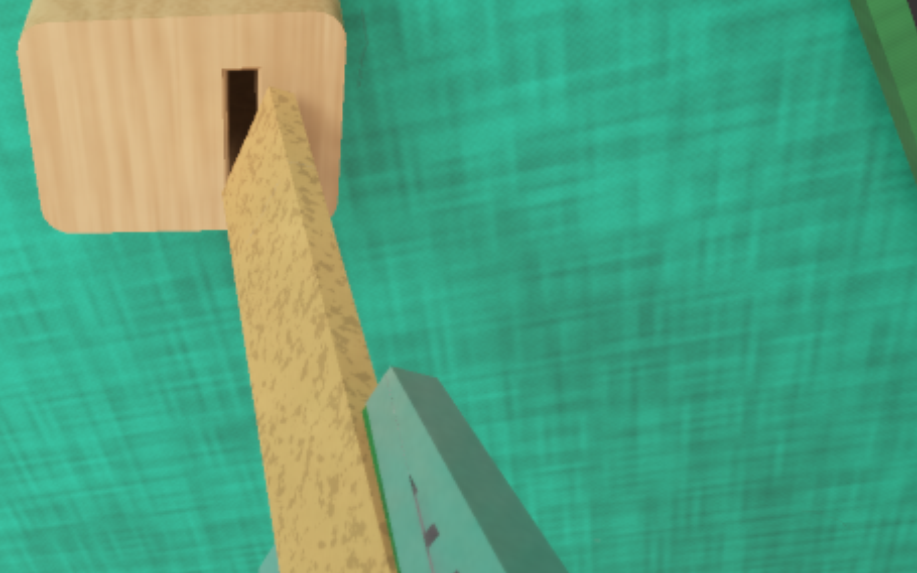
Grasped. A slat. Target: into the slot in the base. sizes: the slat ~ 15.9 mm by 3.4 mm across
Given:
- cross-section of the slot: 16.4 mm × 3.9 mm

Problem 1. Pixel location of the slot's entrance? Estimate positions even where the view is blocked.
(242, 130)
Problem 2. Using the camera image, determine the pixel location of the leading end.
(256, 144)
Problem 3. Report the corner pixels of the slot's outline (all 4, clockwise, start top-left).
(226, 72), (257, 71), (258, 184), (228, 185)
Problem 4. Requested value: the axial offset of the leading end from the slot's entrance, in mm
3.0 mm
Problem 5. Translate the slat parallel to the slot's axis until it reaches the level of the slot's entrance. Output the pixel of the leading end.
(256, 132)
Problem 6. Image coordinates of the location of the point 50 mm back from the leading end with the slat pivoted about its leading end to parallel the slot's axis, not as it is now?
(264, 418)
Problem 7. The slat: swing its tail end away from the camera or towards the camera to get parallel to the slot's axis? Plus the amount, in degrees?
away, 1 degree
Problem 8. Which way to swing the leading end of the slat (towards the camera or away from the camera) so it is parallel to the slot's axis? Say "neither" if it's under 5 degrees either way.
neither
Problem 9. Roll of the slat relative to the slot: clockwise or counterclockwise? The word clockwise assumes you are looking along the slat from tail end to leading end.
clockwise
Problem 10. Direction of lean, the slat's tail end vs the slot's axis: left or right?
right
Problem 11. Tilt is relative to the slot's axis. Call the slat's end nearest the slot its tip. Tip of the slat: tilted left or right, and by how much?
Left by 5°
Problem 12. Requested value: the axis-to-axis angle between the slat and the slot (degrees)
5 degrees
